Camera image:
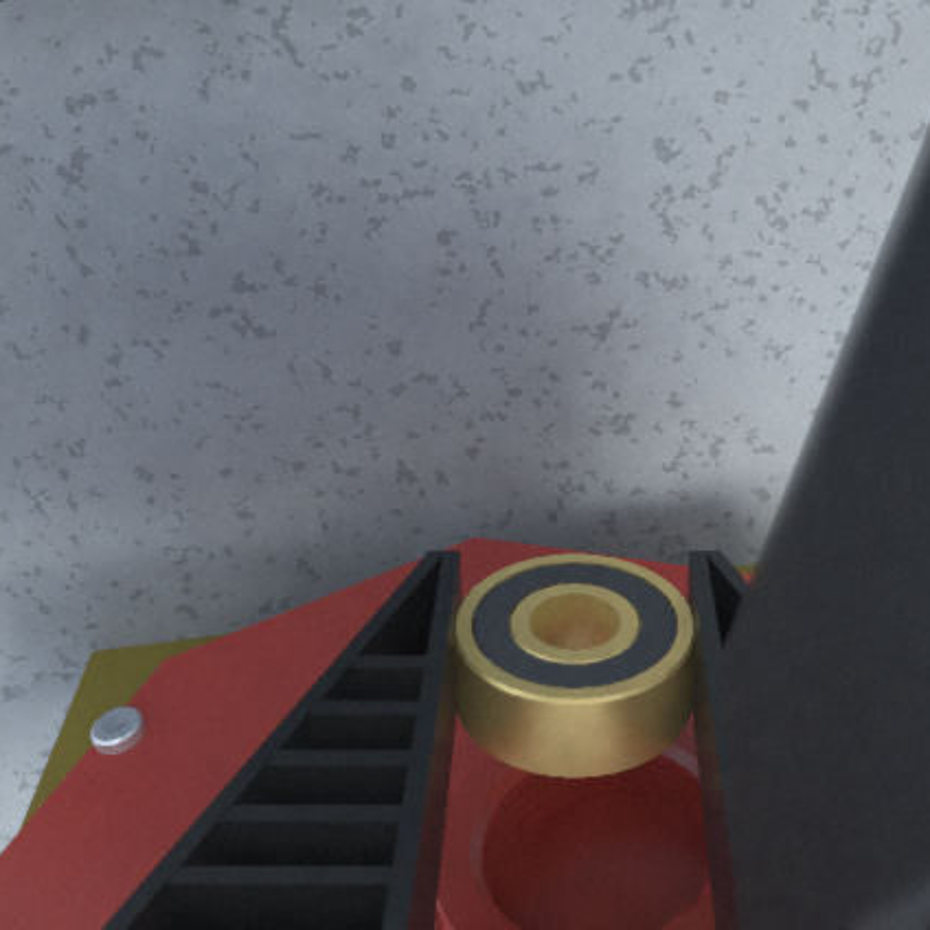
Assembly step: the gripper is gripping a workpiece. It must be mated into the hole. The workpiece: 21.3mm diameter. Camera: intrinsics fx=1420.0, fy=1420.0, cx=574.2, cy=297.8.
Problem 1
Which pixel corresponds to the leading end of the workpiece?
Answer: (574, 693)
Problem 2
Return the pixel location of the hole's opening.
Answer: (598, 832)
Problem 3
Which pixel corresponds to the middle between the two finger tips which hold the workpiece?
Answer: (574, 599)
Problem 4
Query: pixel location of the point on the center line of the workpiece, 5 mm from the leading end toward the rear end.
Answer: (574, 647)
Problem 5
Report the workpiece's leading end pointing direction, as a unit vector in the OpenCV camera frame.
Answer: [0.00, 0.92, 0.40]
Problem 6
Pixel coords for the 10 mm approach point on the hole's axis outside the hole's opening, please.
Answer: (580, 755)
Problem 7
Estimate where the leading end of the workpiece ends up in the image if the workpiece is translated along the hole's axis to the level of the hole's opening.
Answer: (596, 791)
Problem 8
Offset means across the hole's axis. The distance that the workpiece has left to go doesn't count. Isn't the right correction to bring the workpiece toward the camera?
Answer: Yes
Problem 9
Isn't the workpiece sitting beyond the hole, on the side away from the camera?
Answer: Yes
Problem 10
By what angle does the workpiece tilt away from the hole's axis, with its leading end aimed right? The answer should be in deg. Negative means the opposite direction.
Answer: -10
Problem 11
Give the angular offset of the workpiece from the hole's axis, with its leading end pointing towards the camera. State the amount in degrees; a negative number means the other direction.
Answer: 4
